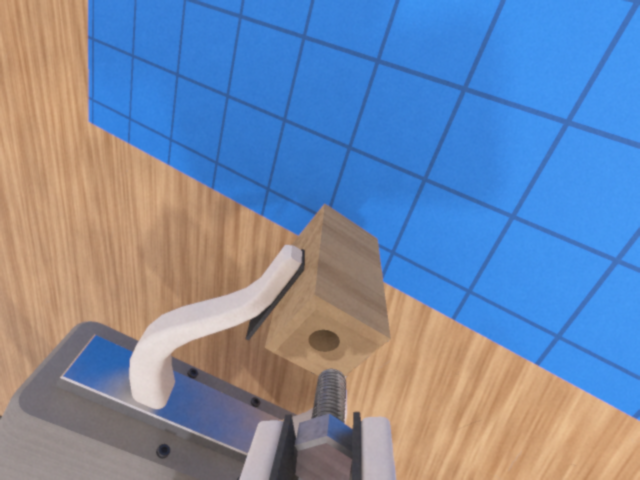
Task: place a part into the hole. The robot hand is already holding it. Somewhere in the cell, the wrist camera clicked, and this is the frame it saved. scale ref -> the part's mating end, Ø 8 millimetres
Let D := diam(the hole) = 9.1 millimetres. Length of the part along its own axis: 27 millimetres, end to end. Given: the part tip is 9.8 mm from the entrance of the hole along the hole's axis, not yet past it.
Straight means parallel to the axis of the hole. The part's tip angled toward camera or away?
away
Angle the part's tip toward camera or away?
toward
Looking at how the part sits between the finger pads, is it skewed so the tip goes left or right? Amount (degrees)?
0 deg
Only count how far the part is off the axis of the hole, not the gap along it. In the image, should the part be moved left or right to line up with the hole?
Left
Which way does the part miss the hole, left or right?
right
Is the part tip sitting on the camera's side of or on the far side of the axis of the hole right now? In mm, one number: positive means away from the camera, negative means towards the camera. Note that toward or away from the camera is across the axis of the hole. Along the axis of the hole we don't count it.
4.3
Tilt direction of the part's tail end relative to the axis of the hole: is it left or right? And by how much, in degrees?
3 deg left
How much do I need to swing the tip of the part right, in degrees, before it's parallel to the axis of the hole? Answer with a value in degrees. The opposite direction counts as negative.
-3
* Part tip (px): (332, 380)
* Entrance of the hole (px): (324, 341)
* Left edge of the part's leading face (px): (318, 378)
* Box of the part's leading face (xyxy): [318, 368, 346, 392]
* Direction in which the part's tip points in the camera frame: [0.10, -0.29, 0.95]
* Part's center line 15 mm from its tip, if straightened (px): (329, 434)
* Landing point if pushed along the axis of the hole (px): (333, 351)
